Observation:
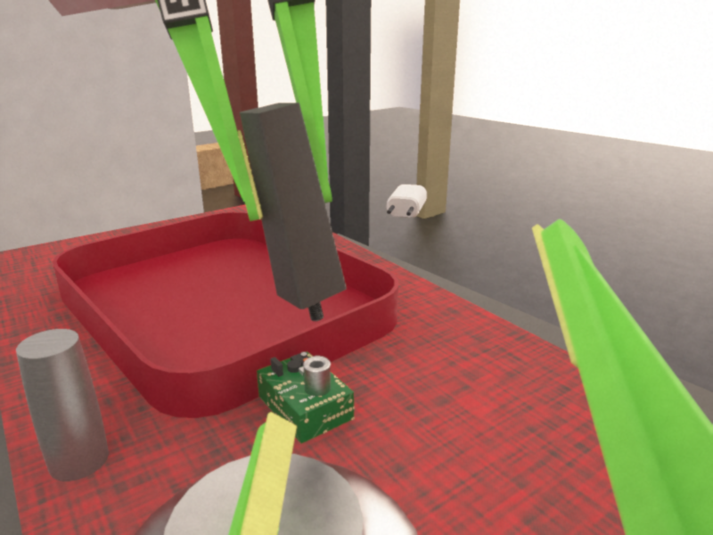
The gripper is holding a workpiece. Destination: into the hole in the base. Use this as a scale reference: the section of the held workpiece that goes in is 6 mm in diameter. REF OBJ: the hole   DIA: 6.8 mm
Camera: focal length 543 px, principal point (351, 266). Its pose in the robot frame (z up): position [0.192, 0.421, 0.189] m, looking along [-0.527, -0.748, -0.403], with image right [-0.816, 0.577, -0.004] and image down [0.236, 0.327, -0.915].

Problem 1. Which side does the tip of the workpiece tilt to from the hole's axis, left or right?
right
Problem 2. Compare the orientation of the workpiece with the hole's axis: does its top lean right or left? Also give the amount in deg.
left, 10°
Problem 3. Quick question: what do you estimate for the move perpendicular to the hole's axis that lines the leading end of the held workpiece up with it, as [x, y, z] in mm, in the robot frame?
[-2.1, -5.3, 0.0]
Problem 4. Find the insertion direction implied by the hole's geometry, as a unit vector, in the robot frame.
[0.00, 0.00, -1.00]
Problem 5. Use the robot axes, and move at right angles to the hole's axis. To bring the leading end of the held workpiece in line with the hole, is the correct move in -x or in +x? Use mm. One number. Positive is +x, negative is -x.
-2.1
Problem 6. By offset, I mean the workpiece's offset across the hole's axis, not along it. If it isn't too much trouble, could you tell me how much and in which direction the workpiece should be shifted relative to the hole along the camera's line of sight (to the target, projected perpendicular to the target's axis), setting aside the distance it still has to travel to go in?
5.6 mm away from the camera
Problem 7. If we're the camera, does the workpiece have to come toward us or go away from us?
away from us
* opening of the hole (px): (316, 363)
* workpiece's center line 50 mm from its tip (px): (292, 208)
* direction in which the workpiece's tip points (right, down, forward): [0.17, 0.90, 0.40]
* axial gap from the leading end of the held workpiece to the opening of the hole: 26.7 mm
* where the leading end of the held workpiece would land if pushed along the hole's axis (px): (319, 370)
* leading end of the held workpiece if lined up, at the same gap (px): (314, 312)
